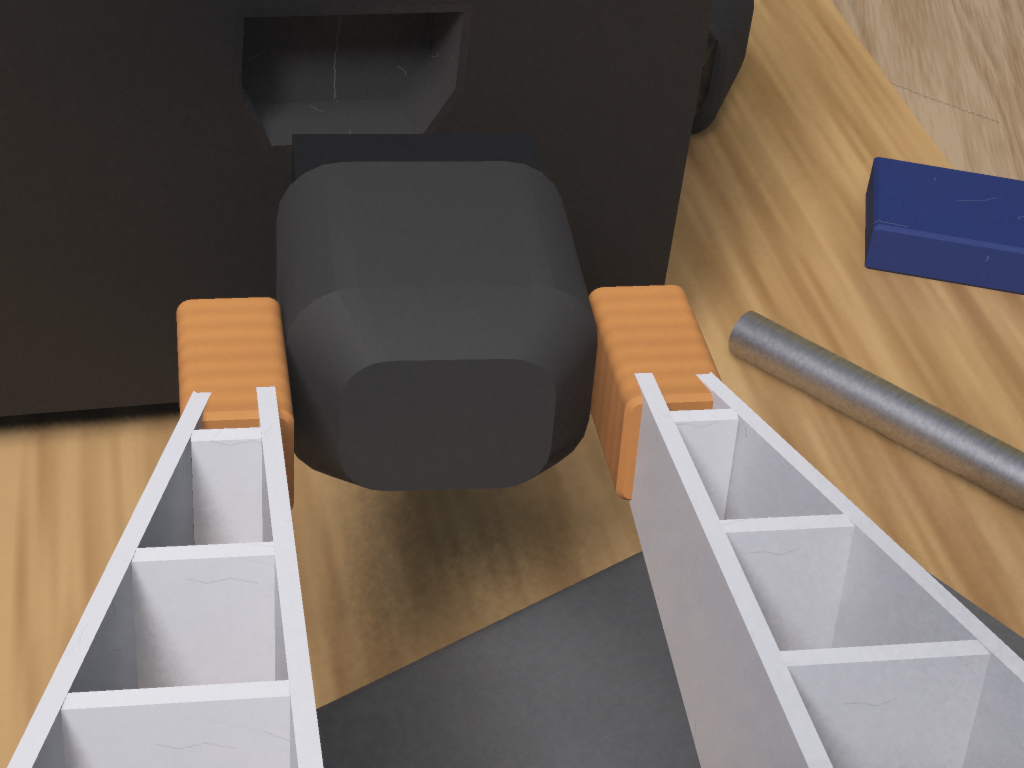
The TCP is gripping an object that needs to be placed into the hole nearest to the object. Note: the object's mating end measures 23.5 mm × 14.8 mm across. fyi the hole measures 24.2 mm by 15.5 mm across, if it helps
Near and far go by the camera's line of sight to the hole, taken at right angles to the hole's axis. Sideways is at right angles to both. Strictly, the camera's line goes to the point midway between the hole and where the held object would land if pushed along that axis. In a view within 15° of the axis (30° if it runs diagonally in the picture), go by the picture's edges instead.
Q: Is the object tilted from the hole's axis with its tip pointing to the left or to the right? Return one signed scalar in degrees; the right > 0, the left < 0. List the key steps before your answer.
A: Tip at (410, 197)
30 mm back along its center line: (438, 374)
If it were straight, that would be at (496, 365)
The difference has a component of 55.5 px to the left
At about 11.32 px/mm, that's 55.5 / 11.32 = 4.9 mm
Its rear end leans asin(4.9 / 30) = 9° that way, so its tip points to the right
Answer: 9
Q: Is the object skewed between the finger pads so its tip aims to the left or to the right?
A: right
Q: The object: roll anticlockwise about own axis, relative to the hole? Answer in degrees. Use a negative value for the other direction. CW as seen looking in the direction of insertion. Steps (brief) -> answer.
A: Across its tip, its midline runs from (291, 198) to (527, 197)
Matched to the hole, that would run from (291, 193) to (526, 201)
So it's rolled about 3° anticlockwise
Answer: 3
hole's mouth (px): (350, 79)
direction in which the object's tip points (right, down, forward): [-0.12, -0.59, 0.80]
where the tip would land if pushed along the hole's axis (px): (350, 80)
